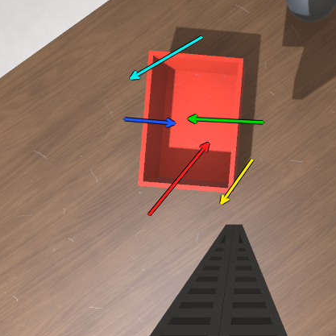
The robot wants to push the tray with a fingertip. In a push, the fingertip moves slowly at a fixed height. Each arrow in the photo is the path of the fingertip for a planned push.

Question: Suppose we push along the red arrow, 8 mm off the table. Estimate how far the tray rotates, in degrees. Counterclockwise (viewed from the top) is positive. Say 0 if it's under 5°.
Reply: 13
